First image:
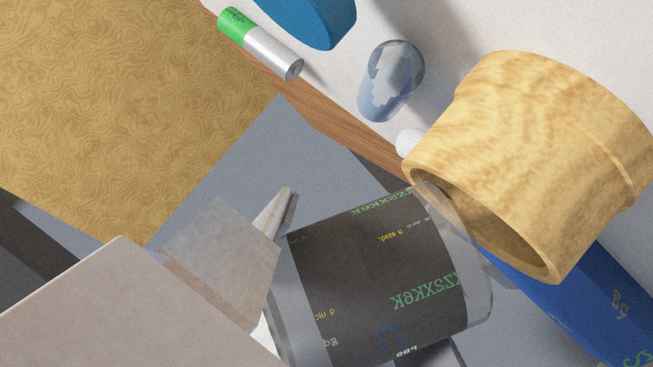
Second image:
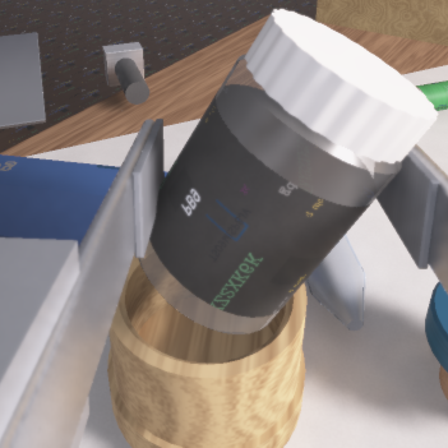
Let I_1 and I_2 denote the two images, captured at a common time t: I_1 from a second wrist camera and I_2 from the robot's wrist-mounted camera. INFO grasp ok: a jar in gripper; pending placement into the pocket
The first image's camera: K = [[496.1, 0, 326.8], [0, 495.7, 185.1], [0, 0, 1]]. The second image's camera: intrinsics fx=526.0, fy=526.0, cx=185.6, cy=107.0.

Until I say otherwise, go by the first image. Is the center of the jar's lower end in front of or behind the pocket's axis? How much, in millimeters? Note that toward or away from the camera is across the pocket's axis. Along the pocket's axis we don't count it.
in front, 2.0 mm

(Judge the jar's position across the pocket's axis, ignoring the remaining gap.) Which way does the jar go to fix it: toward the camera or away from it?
Away from the camera, 2.0 mm.

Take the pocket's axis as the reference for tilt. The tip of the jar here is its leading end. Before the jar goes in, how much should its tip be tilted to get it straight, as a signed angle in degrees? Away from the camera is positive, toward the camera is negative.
-10°

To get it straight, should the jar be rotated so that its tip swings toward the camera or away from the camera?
Toward the camera

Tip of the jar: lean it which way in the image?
Left

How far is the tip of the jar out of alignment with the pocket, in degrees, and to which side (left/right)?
27 degrees, right

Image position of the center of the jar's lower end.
(456, 248)

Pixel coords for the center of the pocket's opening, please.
(474, 222)

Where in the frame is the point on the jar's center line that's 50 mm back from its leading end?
(304, 308)

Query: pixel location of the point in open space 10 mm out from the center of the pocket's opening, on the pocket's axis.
(454, 246)

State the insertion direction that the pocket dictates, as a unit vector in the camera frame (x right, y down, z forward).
[0.65, -0.76, 0.06]

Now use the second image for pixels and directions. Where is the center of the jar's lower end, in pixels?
(204, 266)

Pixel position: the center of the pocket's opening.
(205, 286)

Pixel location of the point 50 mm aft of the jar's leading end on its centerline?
(301, 131)

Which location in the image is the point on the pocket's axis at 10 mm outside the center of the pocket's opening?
(205, 261)

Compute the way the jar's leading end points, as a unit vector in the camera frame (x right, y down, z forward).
[-0.46, 0.78, 0.41]

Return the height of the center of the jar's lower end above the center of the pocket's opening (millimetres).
10.2 mm

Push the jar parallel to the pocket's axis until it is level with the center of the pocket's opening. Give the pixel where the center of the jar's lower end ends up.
(204, 292)

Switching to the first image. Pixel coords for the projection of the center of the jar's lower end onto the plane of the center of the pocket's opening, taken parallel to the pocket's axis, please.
(477, 222)
